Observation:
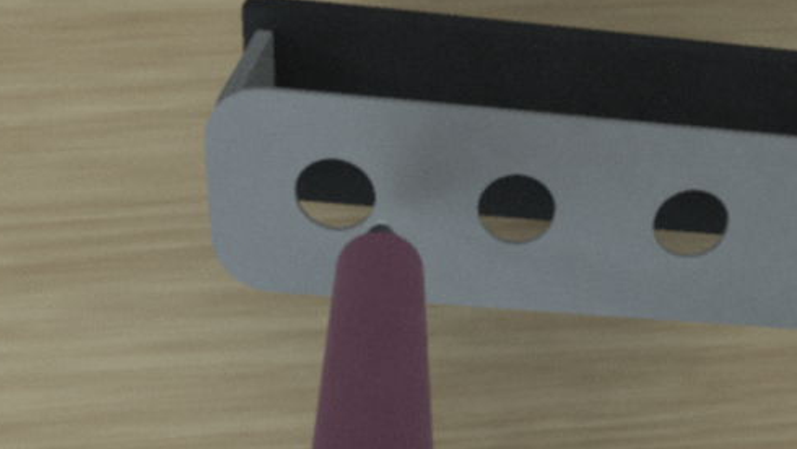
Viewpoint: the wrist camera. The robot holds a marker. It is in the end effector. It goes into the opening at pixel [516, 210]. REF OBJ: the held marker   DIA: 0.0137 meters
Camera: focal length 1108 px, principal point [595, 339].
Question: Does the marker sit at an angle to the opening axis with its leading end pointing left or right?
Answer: left
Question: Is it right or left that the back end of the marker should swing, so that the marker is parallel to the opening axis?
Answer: left
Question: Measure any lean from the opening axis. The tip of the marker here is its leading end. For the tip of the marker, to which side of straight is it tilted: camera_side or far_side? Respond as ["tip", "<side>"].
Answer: ["tip", "far_side"]
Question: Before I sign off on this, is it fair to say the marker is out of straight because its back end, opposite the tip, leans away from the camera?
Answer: No
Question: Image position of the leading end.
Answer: [381, 223]
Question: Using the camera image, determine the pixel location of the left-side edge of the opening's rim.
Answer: [477, 206]
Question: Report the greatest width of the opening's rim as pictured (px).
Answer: 78 px
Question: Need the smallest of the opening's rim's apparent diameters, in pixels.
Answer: 70 px
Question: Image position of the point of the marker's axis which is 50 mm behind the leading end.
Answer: [376, 351]
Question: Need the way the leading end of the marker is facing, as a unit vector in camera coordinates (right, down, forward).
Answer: [-0.16, -0.44, 0.89]
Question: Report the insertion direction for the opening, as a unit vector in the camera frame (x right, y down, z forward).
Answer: [-0.07, -0.55, 0.83]
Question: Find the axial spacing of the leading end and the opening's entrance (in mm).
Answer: 6.2 mm
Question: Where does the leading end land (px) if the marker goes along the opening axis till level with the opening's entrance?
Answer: [384, 207]
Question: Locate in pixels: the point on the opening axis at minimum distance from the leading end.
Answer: [517, 226]
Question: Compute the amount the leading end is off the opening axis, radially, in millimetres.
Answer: 23.6 mm
